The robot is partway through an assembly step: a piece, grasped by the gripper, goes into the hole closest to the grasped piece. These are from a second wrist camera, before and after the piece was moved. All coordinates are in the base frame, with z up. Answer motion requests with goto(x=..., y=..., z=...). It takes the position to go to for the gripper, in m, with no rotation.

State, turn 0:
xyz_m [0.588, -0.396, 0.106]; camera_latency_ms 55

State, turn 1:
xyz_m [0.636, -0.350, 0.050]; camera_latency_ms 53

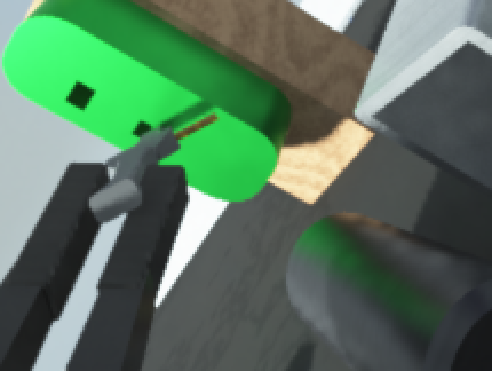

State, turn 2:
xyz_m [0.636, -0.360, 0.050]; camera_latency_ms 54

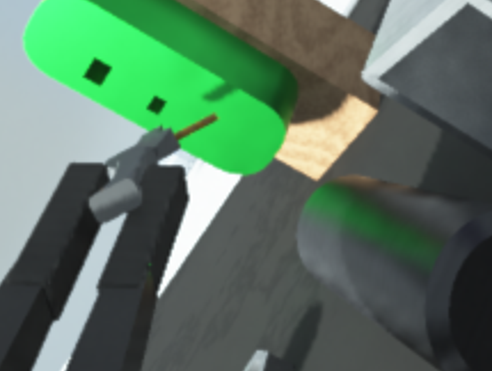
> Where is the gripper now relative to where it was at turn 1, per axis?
[0.000, -0.010, 0.000]
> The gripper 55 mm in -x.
goto(x=0.581, y=-0.360, z=0.050)
